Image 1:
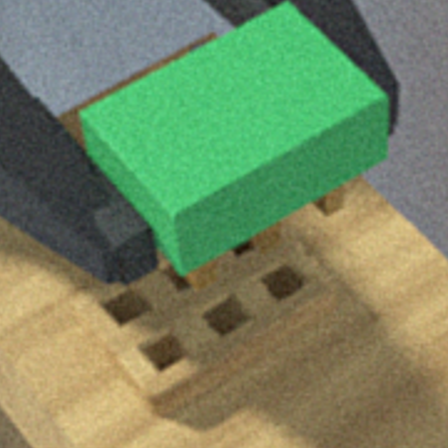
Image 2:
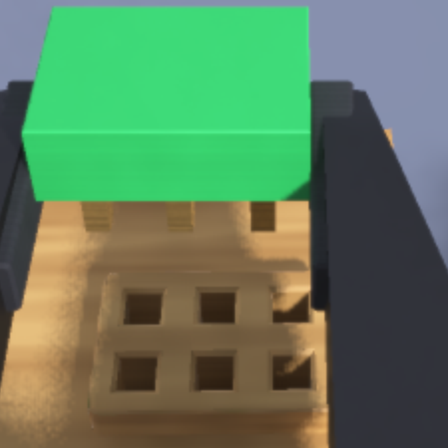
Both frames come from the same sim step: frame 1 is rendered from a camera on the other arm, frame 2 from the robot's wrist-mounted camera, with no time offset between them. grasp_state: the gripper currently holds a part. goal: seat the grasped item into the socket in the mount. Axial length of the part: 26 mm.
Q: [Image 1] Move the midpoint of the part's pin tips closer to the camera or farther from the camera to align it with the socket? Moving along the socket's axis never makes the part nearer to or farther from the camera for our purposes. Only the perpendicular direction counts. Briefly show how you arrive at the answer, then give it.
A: Image 1: bottom at (244, 217), socket at (204, 291)
Image 2: bottom at (184, 190), socket at (215, 337)
Let g be the gap along the axis, d the offset away from image 1's camera, and s the offset to the right in image 1
s ≈ 7.8 mm
In image 1 it looks 10.7 mm out along the axis: 0.61 g + 0.79 d - 0.02 s = 10.7
In image 2 it looks 21.6 mm out along the axis: 0.56 g - 0.68 d + 0.48 s = 21.6
Solving: g = 25.1 mm, d = -5.6 mm
Final answer: farther
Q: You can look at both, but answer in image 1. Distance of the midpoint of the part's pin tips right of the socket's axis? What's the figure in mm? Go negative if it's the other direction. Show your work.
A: Bottom at (244, 217), socket at (204, 291)
Gap along the axis ≈ 25.1 mm
Pushed straight in, it lands at (253, 313)
Its miss has a component of 46.1 px right
Scale that way ≈ 5.92 px/mm
Offset = 46.1 / 5.92 = 7.8 mm
Final answer: +7.8
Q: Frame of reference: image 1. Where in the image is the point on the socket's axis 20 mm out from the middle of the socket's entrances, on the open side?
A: (194, 216)
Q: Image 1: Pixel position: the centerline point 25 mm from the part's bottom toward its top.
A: (233, 107)
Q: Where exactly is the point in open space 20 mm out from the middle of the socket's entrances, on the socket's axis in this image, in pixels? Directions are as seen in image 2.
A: (209, 258)
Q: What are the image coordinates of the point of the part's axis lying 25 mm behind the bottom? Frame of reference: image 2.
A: (173, 69)
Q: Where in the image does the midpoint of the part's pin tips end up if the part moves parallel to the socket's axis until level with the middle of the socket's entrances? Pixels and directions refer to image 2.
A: (193, 291)
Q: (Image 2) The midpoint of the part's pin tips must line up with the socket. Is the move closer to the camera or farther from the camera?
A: closer
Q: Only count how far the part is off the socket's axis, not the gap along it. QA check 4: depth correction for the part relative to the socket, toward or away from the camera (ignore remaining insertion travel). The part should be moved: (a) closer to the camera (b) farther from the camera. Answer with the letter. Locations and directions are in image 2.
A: a
